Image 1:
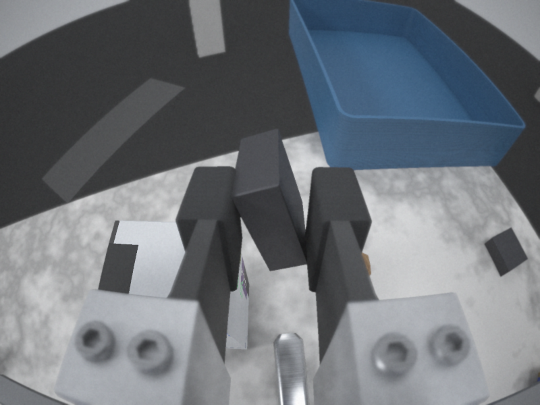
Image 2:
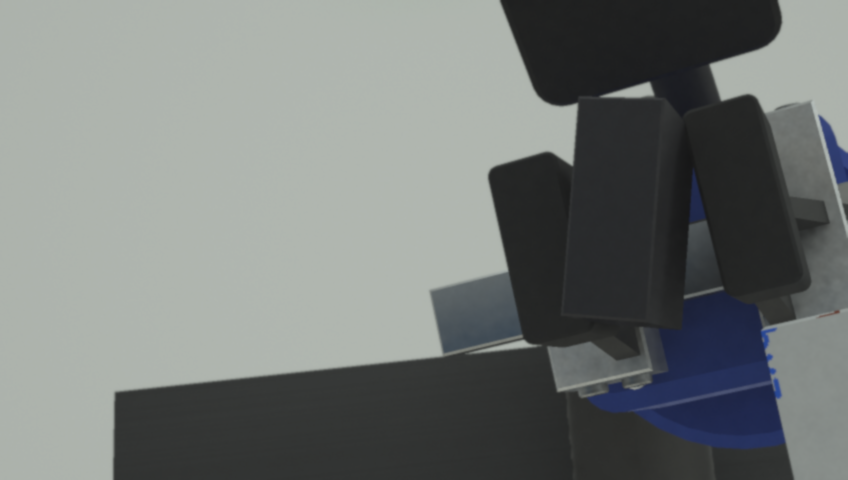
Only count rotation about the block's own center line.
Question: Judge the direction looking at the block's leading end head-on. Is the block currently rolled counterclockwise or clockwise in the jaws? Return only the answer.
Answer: clockwise

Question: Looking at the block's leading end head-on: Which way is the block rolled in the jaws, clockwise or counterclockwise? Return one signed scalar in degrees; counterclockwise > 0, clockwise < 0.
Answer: -18

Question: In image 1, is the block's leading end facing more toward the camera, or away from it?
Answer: away

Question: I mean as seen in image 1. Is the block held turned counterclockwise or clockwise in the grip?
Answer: counterclockwise

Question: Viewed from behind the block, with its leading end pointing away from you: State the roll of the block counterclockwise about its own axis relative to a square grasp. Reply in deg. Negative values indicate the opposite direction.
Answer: +18
